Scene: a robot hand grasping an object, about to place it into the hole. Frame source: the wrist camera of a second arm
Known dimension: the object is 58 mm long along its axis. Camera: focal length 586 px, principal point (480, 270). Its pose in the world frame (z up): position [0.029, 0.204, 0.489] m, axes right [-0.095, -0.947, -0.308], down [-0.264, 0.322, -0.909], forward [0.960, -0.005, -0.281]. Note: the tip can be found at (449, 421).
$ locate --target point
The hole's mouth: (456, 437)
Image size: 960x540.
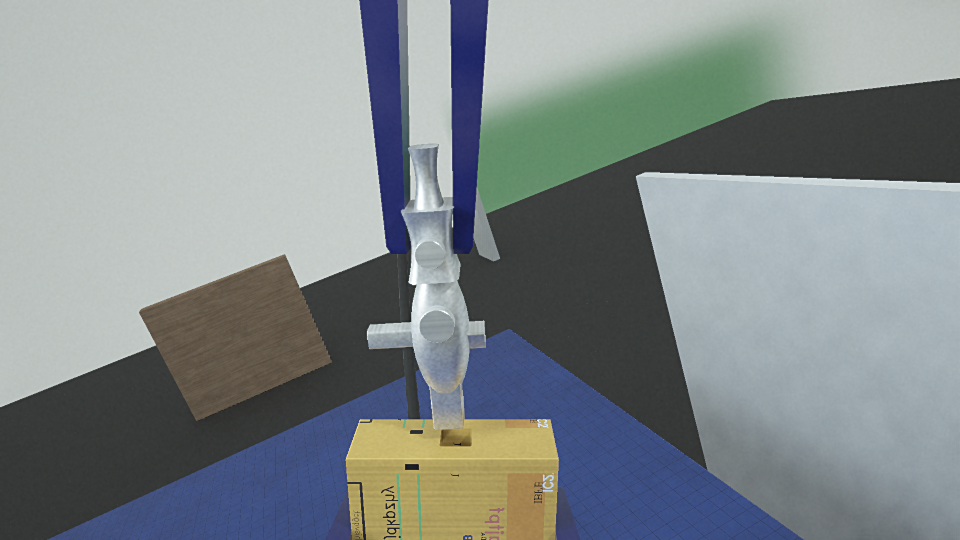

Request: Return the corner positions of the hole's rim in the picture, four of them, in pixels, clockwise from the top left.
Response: (441, 428), (472, 428), (471, 446), (439, 446)
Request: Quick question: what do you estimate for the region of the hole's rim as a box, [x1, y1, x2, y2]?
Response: [439, 428, 472, 446]
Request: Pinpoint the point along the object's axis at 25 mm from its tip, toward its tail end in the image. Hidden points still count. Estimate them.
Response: (439, 311)
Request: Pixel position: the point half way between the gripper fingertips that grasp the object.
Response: (431, 250)
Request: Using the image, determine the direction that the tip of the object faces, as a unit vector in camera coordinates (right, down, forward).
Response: [0.07, 0.95, 0.30]
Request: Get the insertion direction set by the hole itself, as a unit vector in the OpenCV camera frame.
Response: [0.00, 0.95, 0.30]
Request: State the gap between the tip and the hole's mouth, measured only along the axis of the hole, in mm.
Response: 3
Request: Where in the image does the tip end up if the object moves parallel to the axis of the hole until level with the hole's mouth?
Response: (449, 435)
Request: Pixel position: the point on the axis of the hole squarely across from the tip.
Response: (455, 423)
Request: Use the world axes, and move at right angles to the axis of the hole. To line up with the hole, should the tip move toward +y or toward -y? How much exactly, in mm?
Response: 1 mm -y
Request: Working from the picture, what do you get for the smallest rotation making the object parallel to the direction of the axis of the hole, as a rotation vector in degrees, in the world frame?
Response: [4, 0, 0]
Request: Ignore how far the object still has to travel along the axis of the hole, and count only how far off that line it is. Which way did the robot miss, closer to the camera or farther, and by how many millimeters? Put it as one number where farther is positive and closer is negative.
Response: +1 mm
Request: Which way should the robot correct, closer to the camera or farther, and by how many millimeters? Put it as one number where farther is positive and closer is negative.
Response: -1 mm
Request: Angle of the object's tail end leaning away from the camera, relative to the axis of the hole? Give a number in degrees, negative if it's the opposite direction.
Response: 0
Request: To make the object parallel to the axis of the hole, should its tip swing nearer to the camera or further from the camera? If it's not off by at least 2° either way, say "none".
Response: none
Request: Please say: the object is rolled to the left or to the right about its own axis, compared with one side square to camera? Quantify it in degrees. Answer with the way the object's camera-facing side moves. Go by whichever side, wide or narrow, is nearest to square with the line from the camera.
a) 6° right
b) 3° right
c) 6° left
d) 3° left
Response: c
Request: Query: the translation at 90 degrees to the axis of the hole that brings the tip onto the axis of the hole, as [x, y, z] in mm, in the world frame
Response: [-0.8, -1.2, -0.4]
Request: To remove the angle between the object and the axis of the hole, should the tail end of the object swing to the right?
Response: yes
